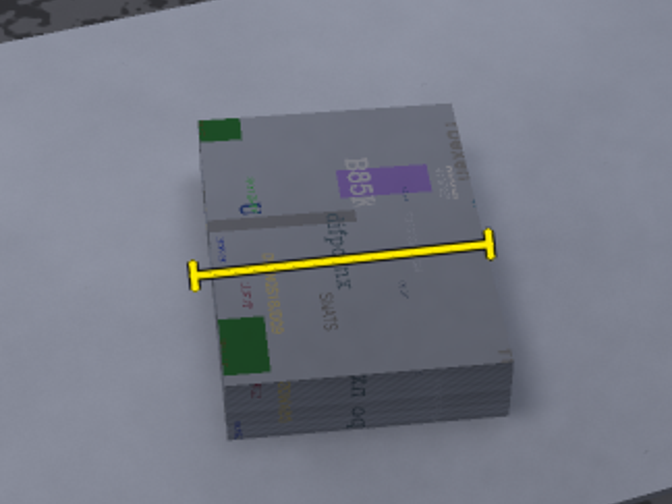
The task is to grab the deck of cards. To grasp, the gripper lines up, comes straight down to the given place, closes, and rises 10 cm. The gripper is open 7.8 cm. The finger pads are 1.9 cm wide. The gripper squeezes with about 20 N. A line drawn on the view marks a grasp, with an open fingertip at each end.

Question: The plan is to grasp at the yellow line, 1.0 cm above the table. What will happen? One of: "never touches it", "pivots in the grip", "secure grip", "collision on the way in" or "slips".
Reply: secure grip
